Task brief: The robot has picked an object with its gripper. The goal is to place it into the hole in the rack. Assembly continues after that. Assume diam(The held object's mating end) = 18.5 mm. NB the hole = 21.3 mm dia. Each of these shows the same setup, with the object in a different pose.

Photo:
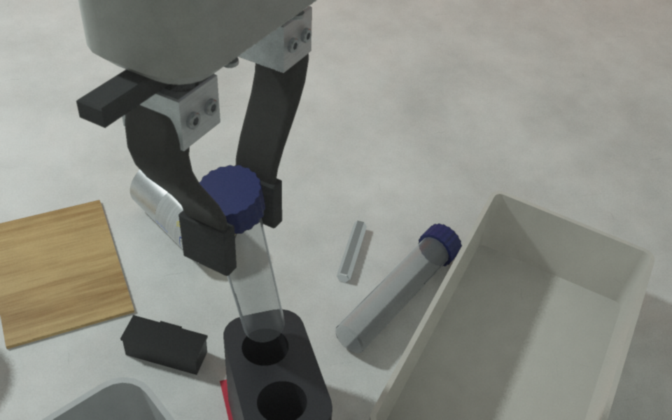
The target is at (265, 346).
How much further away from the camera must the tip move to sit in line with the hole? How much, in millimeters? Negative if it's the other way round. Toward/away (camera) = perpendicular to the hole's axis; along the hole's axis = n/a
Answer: -3
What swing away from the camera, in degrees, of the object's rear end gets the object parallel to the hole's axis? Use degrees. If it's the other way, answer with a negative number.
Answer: 10

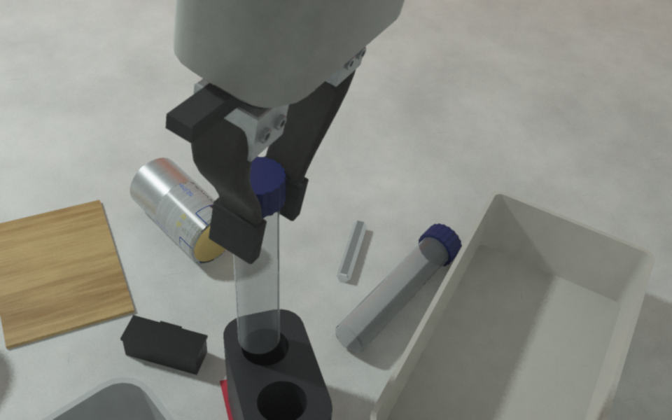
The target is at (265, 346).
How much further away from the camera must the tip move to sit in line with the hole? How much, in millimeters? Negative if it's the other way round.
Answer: 0
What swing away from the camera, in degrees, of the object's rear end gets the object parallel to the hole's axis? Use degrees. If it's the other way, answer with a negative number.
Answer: 0

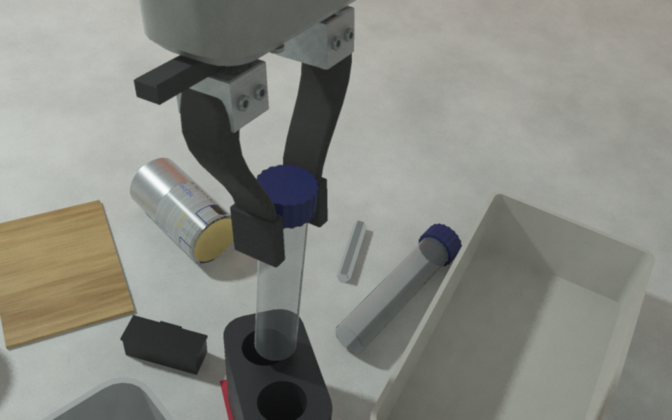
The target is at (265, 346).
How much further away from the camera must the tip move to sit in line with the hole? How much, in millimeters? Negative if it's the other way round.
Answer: 4
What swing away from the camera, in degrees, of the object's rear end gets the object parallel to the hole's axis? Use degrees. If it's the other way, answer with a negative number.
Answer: 1

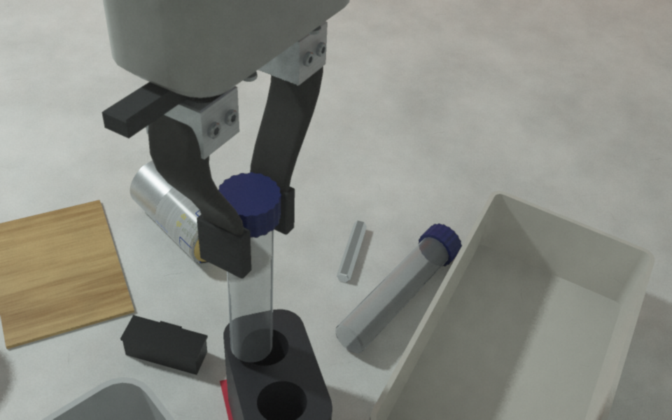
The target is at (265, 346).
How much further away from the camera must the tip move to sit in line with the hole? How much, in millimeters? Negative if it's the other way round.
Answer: 2
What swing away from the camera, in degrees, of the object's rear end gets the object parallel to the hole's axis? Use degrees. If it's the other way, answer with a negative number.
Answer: 3

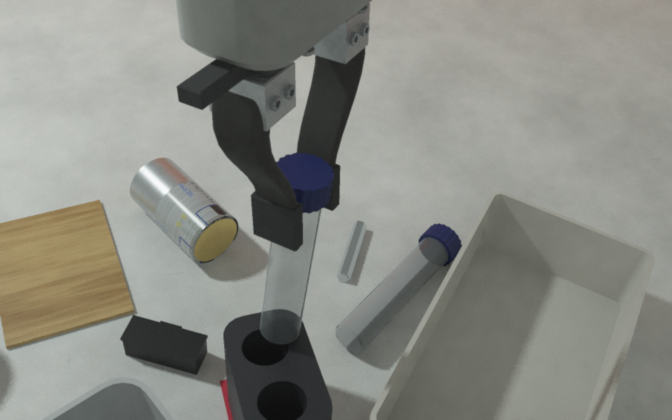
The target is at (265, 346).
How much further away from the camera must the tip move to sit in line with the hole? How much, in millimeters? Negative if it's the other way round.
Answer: -9
